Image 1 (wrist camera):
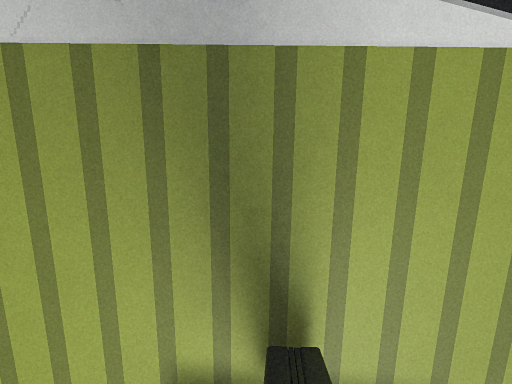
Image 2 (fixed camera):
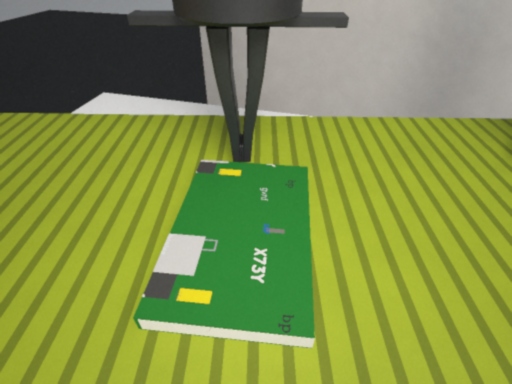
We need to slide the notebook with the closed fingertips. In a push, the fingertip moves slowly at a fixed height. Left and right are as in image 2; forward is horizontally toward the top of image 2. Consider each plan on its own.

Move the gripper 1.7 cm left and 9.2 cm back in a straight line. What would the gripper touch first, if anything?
The notebook

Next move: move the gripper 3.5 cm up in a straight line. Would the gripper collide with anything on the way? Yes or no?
No

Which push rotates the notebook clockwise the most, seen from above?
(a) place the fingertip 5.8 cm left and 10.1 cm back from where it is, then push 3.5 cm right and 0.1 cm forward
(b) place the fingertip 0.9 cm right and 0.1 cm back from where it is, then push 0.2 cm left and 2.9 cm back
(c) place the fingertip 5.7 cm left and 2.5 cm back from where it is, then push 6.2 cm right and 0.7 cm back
(c)
